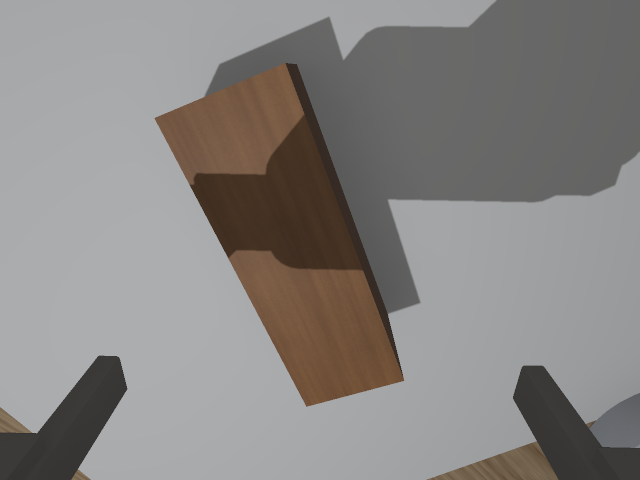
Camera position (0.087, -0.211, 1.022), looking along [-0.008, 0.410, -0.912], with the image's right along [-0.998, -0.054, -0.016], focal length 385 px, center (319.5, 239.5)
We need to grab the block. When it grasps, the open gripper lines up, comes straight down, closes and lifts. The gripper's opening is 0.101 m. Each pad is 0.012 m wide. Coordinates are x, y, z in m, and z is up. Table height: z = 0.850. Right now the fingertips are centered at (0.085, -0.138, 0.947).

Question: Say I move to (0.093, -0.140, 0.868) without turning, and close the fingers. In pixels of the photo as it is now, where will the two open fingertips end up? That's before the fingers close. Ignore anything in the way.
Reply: (190, 240) and (418, 244)

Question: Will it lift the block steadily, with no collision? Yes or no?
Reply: Yes
